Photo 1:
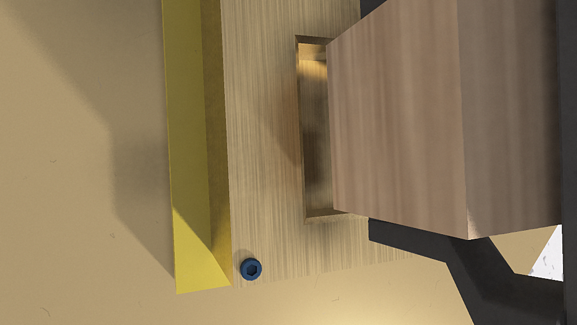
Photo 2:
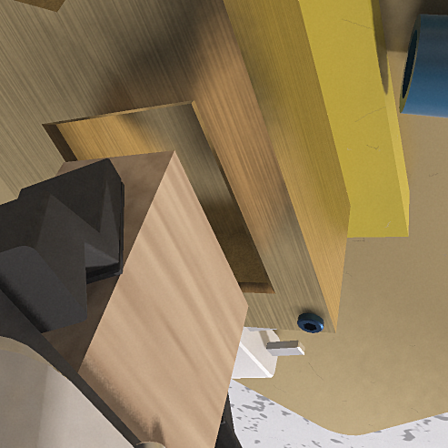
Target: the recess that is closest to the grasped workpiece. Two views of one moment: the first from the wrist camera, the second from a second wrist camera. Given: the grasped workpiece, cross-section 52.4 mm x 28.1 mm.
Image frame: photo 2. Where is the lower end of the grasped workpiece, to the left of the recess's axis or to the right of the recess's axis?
right
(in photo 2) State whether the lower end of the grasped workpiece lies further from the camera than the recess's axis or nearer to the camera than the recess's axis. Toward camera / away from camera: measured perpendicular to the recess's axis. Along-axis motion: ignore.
nearer
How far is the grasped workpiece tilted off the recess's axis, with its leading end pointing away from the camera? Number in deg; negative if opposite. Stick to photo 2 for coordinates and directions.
0
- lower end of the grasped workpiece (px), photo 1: (366, 127)
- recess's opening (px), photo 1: (350, 129)
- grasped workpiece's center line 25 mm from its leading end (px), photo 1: (419, 116)
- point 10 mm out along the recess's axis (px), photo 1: (366, 126)
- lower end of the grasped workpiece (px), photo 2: (161, 237)
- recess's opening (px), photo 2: (165, 213)
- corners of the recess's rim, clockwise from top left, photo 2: (52, 129), (188, 109), (266, 288), (149, 284)
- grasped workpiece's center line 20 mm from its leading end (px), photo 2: (133, 307)
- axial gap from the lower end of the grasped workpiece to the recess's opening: 7.9 mm
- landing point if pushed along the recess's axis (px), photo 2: (171, 214)
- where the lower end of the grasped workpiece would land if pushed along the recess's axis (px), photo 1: (354, 129)
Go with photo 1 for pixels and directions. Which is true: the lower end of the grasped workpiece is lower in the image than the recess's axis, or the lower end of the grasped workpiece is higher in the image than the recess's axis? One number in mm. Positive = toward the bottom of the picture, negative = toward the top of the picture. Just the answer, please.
+0.3
